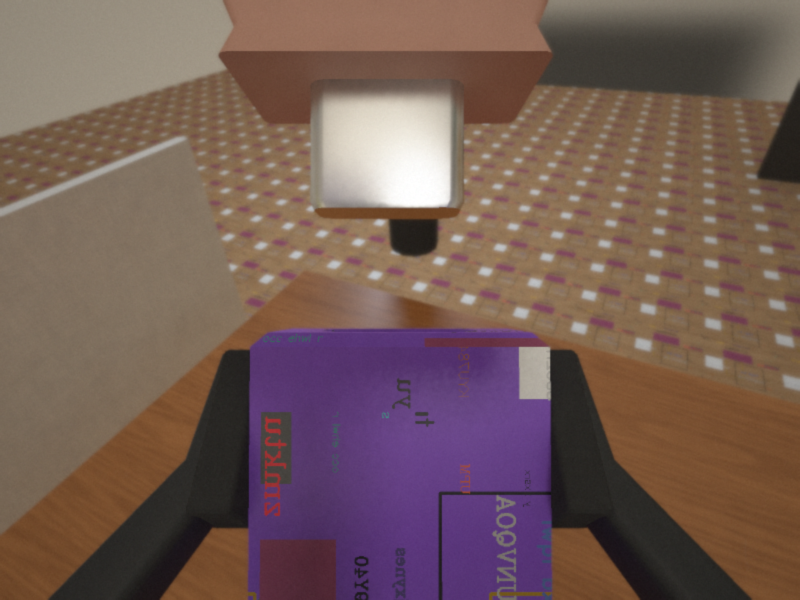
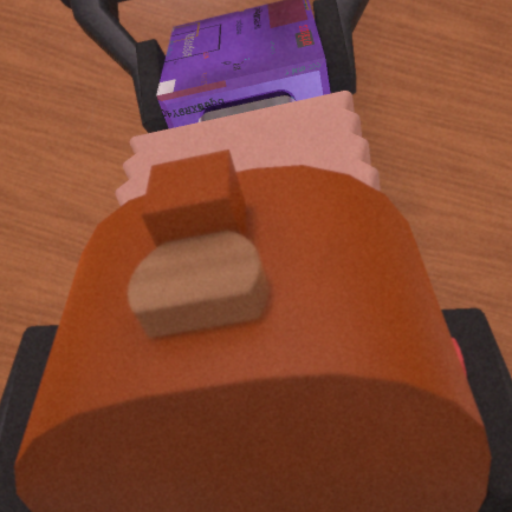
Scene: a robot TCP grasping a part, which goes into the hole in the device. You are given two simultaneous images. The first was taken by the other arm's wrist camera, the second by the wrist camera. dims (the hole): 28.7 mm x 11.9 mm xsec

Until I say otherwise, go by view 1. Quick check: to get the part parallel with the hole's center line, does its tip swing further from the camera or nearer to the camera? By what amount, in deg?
0.0°
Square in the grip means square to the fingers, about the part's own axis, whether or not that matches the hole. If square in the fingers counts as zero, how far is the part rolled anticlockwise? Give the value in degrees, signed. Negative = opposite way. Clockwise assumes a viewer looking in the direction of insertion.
11.5
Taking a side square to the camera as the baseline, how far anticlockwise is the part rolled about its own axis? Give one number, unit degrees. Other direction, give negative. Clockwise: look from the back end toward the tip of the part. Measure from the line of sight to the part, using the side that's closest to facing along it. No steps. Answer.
-1.5
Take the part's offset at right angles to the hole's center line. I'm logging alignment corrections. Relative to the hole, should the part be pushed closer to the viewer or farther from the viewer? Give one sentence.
It should be pushed farther from the viewer.
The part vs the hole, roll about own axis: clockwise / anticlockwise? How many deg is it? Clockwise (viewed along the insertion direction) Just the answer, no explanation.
0.0°
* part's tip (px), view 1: (387, 213)
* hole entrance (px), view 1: (399, 330)
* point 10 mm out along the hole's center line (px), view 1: (399, 280)
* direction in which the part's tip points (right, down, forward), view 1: [0.00, 1.00, -0.02]
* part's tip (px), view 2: (249, 120)
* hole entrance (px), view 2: (249, 117)
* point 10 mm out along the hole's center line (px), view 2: (249, 133)
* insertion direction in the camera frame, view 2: [-0.03, -0.68, 0.74]
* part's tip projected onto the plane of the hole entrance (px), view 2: (248, 85)
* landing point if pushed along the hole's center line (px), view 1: (387, 332)
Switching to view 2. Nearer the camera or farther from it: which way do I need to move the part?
Farther from it.
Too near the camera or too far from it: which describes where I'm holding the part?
Too near the camera.
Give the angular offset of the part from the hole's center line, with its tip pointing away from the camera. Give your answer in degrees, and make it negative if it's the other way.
0.1
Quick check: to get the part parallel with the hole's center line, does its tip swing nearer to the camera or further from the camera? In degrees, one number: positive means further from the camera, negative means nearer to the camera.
-0.1
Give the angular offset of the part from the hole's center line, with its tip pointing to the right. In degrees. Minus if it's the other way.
0.0
